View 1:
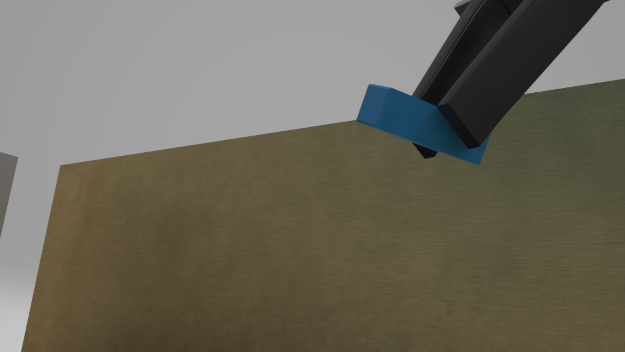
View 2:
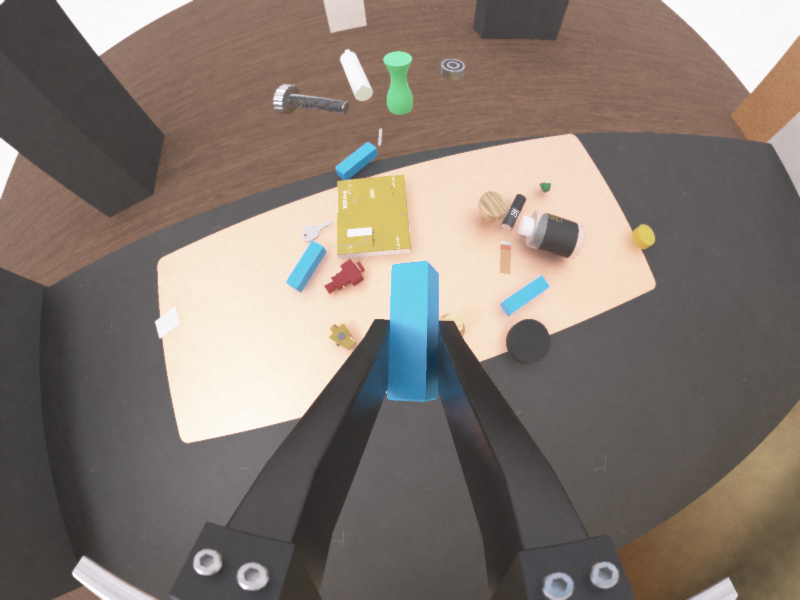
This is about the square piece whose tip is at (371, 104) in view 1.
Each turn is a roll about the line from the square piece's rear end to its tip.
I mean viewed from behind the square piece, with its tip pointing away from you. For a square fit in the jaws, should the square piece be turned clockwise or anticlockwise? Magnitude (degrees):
clockwise, 20 degrees
